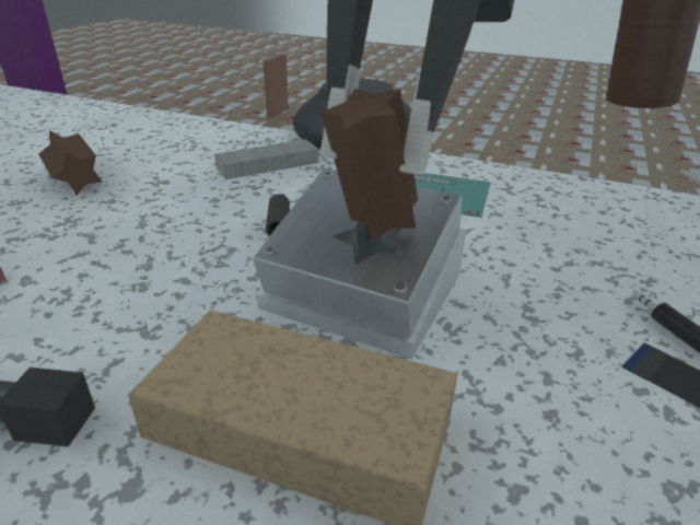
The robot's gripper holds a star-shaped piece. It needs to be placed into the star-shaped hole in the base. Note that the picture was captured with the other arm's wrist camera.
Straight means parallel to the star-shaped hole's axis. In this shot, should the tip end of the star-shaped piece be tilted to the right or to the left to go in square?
It should be tilted to the left.
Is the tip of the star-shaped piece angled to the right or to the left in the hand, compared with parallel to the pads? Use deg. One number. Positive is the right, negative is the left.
+7
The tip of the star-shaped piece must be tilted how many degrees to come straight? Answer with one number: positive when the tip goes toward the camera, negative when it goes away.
-3°
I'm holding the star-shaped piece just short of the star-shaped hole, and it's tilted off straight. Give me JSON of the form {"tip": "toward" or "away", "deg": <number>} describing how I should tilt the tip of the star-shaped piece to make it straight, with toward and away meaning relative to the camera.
{"tip": "away", "deg": 3}
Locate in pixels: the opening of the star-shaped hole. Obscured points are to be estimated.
(372, 236)
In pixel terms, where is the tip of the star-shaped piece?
(386, 216)
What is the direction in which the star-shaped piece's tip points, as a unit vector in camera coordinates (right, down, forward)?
[0.21, 0.71, 0.67]
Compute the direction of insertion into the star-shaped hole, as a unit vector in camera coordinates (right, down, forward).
[0.10, 0.69, 0.72]
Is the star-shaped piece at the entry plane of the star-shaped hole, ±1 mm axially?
No
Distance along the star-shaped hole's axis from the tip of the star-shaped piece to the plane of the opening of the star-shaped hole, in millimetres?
9 mm
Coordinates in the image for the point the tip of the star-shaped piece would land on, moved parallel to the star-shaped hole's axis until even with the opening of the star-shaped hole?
(387, 232)
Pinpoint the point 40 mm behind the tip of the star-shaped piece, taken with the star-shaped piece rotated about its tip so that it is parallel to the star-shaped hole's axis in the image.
(381, 129)
